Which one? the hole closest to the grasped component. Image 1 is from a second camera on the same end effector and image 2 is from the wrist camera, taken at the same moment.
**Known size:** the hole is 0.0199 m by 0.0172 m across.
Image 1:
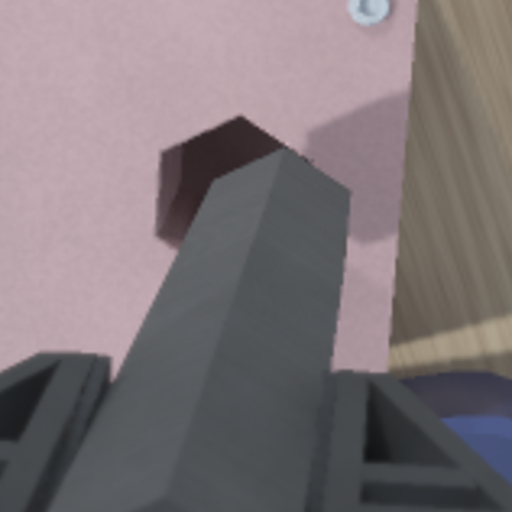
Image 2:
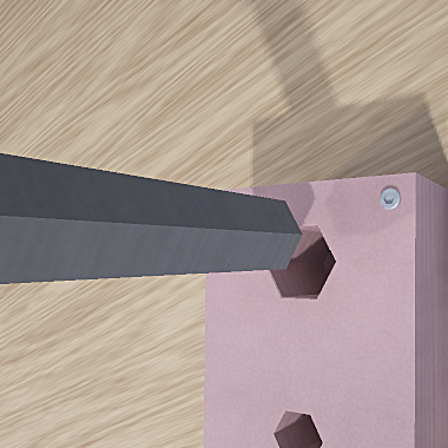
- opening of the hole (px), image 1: [235, 200]
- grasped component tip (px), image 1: [280, 223]
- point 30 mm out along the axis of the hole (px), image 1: [215, 267]
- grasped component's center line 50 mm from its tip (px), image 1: [234, 377]
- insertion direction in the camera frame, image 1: [-0.13, -0.18, 0.98]
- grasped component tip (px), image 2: [269, 235]
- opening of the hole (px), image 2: [299, 261]
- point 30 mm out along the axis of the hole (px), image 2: [214, 258]
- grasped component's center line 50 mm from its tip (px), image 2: [55, 224]
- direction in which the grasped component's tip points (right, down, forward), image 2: [0.46, -0.01, 0.89]
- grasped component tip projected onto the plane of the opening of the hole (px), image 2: [297, 238]
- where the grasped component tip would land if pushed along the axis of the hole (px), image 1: [283, 199]
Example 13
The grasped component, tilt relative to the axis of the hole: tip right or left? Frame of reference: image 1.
right
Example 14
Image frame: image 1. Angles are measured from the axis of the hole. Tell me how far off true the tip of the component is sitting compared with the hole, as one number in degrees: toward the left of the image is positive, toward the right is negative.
-2°
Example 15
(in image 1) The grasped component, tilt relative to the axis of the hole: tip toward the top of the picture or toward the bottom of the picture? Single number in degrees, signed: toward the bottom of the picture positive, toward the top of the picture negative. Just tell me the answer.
-1
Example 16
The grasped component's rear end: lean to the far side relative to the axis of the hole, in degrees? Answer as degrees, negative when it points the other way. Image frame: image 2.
-1
